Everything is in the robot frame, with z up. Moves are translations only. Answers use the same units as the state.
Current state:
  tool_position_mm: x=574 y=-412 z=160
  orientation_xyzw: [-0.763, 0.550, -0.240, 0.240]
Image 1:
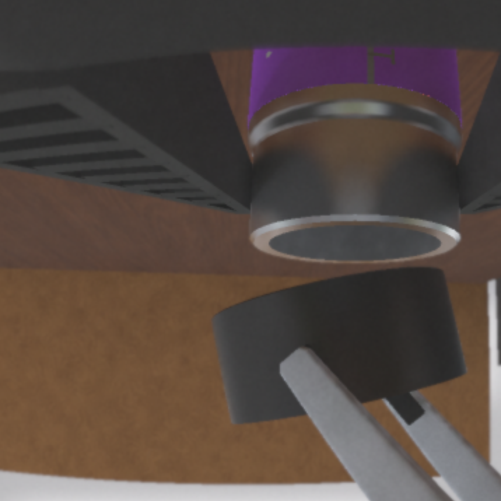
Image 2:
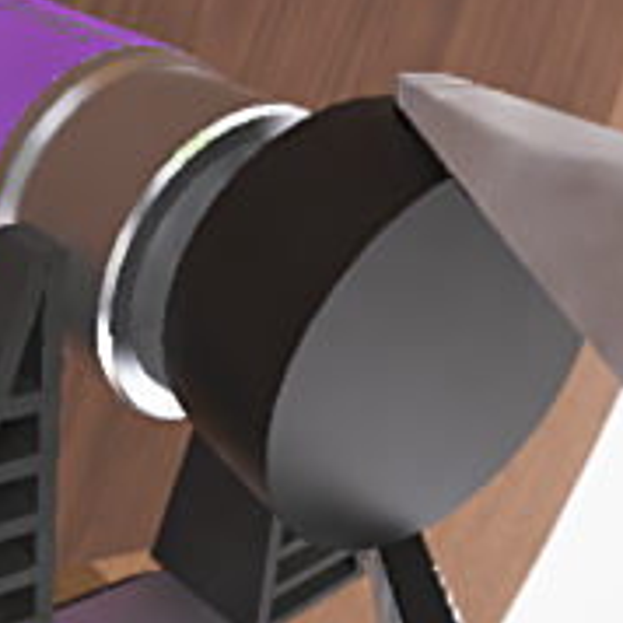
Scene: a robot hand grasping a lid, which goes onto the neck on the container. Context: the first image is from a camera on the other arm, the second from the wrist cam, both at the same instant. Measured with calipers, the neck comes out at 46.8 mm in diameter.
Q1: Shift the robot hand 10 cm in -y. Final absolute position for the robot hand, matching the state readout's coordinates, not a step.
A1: x=574 y=-512 z=160
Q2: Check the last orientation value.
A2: [-0.763, 0.550, -0.240, 0.240]
